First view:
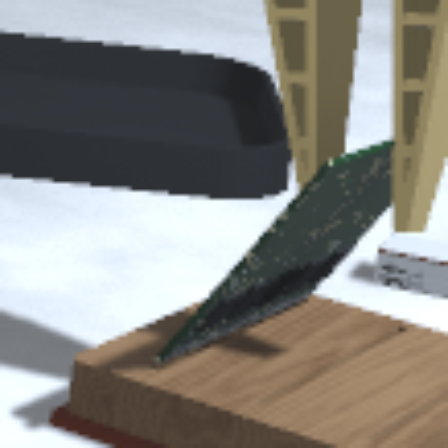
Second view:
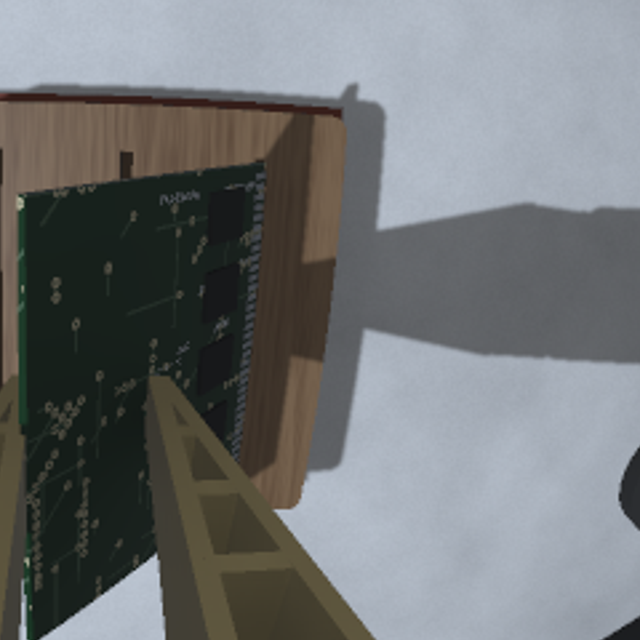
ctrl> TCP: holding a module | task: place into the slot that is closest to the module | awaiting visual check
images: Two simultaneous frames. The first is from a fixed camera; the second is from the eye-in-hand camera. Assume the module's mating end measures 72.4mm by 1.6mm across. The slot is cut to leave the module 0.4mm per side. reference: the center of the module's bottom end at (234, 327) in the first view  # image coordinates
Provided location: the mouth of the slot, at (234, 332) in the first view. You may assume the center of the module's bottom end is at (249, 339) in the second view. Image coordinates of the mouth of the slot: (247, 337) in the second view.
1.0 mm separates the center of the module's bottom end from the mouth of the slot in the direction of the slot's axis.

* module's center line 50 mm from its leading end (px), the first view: (364, 180)
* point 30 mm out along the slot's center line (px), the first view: (250, 207)
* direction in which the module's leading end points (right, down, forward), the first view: [-0.55, 0.72, 0.41]
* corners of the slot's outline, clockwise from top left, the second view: (254, 161), (267, 162), (235, 486), (224, 486)
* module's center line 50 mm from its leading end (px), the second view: (87, 426)
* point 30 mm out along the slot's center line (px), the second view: (261, 397)
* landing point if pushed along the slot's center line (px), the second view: (248, 338)
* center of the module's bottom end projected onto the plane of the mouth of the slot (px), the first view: (233, 331)
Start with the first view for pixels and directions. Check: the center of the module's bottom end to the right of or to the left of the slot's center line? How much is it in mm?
left, 0.2 mm
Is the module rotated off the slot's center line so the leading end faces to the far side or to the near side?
far side
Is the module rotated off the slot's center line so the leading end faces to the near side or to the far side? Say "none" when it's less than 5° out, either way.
far side
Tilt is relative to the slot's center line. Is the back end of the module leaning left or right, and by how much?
Right, 30°
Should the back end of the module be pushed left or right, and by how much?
Left, 30°
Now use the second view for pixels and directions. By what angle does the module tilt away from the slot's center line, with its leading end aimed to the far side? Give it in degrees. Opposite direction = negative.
11
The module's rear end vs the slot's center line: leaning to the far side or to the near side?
near side
